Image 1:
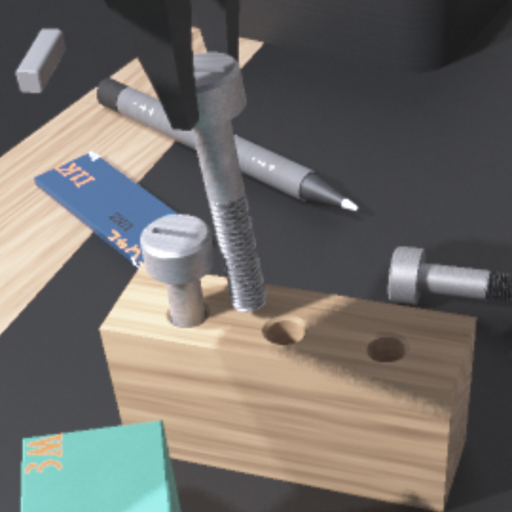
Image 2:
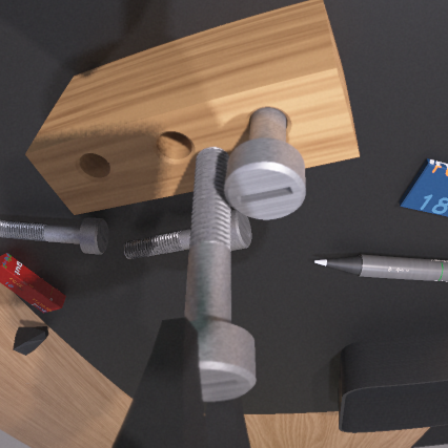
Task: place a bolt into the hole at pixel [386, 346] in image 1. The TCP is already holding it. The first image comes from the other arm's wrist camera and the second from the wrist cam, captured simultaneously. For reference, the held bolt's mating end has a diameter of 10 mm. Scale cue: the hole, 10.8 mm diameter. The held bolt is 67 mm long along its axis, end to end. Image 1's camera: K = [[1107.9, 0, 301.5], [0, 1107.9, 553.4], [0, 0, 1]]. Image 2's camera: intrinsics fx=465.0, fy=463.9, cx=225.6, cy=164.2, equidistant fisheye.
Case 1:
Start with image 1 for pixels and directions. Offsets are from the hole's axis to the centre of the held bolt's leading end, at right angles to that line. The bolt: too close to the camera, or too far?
Too far
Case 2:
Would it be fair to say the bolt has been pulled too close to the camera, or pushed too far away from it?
pushed
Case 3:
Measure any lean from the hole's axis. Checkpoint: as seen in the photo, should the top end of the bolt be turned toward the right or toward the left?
right
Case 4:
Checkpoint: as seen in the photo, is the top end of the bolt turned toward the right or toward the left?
left
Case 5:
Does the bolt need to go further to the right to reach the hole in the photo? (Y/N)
Y
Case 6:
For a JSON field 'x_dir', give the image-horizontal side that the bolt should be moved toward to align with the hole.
right
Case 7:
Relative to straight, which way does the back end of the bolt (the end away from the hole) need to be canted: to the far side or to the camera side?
Camera side
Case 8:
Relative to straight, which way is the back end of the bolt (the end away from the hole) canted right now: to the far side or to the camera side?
Far side
